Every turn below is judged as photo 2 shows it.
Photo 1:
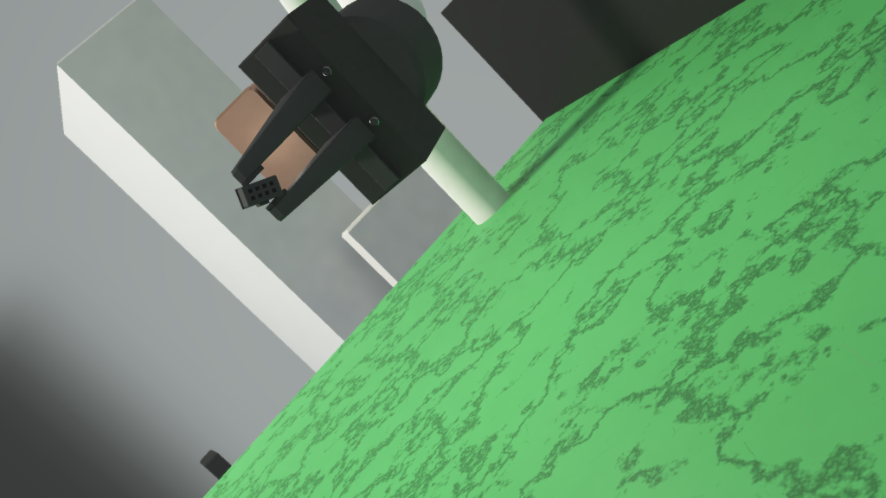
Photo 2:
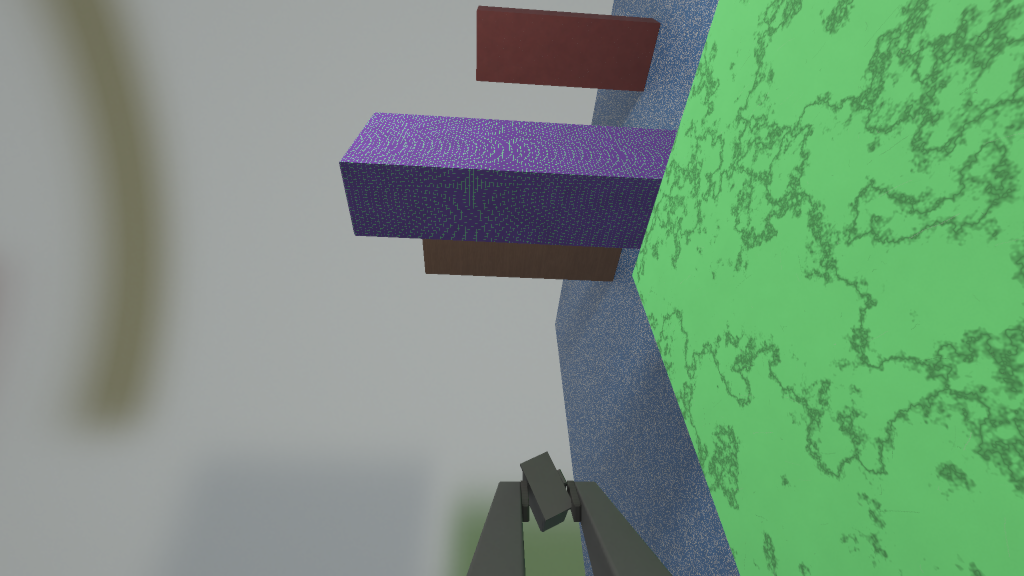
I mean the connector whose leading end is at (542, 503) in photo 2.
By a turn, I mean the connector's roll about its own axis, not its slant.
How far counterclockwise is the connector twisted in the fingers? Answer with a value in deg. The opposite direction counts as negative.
+24.1
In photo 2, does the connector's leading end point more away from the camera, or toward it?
Away
